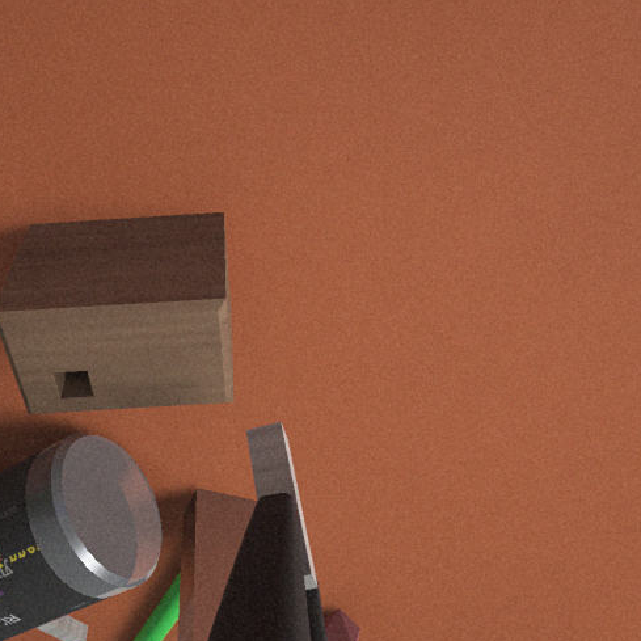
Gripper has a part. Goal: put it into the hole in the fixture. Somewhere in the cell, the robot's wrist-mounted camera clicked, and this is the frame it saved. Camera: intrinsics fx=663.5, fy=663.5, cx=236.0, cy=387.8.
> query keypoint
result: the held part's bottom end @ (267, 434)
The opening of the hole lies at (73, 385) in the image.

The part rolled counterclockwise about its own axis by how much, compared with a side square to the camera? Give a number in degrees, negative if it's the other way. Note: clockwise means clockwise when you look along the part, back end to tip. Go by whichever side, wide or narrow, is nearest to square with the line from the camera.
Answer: +7
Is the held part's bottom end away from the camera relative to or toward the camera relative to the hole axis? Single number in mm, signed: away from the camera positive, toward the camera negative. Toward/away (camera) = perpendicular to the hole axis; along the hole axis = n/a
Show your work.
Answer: Tip at (267, 434), hole at (73, 385)
Gap along the axis ≈ 17.7 mm
Pushed straight in, it lands at (262, 377)
Its miss has a component of 23.2 px toward the camera
Scale that way ≈ 3.44 px/mm
Offset = 23.2 / 3.44 = 6.7 mm
Final answer: -6.7
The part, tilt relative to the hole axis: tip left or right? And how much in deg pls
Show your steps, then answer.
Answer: Tip at (267, 434)
10 mm back along its center line: (275, 478)
If it were straight, that would be at (270, 472)
The difference has a component of 6.8 px right
At about 5.21 px/mm, that's 6.8 / 5.21 = 1.3 mm
Its back end leans asin(1.3 / 10) = 7° that way, so its tip points left
Final answer: Left, 7°
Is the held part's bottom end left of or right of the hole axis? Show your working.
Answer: Tip at (267, 434), hole at (73, 385)
Gap along the axis ≈ 17.7 mm
Pushed straight in, it lands at (262, 377)
Its miss has a component of 187.9 px right
Scale that way ≈ 4.57 px/mm
Offset = 187.9 / 4.57 = 41.1 mm
Final answer: Right
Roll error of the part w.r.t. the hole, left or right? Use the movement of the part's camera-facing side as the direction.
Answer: Left
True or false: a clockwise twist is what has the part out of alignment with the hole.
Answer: False
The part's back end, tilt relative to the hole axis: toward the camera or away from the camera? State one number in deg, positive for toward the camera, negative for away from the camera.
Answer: -11
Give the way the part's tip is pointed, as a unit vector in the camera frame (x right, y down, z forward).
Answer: [-0.13, -0.80, 0.59]
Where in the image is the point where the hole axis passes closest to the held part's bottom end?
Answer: (59, 443)
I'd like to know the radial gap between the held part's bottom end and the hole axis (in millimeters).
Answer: 41.7 mm
